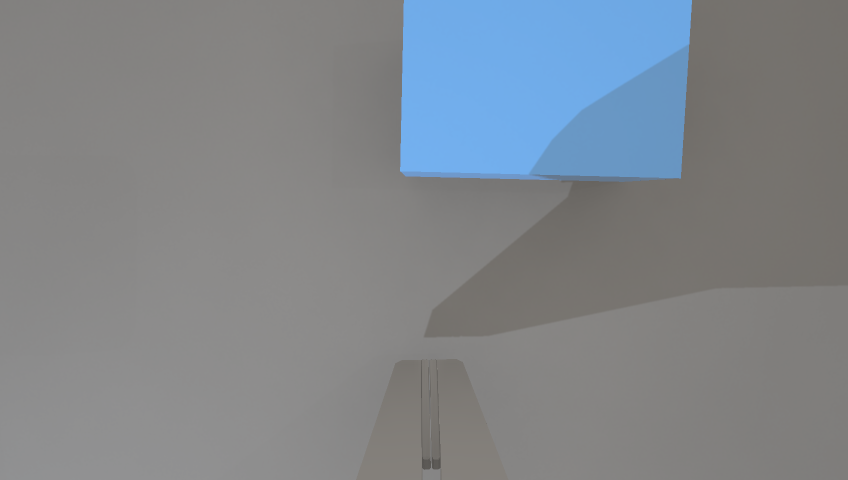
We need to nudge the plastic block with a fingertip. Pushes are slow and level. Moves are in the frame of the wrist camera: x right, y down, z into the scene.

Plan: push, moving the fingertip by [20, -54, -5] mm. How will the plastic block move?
It slides along with almost no turn.
